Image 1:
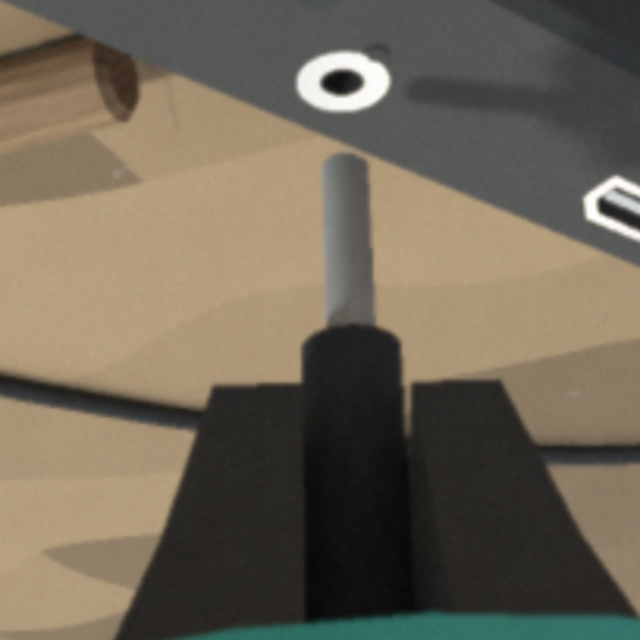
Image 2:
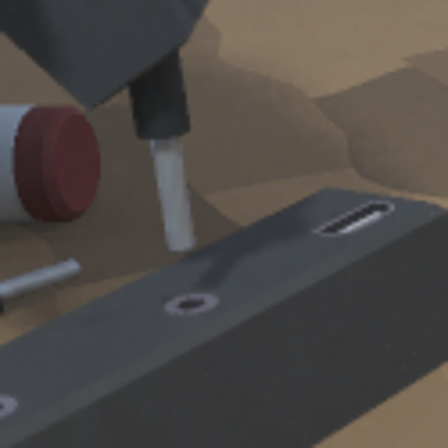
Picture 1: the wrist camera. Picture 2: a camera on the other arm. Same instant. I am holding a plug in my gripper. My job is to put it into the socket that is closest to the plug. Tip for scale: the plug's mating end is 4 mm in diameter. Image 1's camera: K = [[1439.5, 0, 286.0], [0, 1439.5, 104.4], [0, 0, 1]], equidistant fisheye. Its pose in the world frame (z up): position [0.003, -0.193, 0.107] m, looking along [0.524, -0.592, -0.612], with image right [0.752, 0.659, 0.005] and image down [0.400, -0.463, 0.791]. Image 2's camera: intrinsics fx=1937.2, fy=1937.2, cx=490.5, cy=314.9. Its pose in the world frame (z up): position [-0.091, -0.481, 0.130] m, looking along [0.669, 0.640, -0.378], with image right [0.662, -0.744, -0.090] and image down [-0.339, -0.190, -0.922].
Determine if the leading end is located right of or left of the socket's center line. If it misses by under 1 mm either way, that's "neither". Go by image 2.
neither
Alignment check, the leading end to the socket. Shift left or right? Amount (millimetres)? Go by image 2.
0 mm
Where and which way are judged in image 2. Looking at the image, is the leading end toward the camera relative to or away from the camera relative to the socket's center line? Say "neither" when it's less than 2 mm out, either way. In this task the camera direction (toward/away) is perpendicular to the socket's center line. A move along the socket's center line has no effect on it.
neither
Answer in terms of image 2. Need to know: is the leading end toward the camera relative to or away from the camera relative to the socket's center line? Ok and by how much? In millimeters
0 mm
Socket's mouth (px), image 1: [342, 82]
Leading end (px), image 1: [344, 161]
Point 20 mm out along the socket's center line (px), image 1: [349, 275]
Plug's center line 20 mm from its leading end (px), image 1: [352, 370]
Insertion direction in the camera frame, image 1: [-0.01, -0.79, 0.61]
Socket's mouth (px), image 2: [191, 304]
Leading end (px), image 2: [182, 249]
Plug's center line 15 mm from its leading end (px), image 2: [166, 152]
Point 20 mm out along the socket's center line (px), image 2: [170, 176]
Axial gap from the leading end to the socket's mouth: 9 mm
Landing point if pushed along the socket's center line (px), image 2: [191, 304]
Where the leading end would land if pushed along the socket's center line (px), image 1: [341, 82]
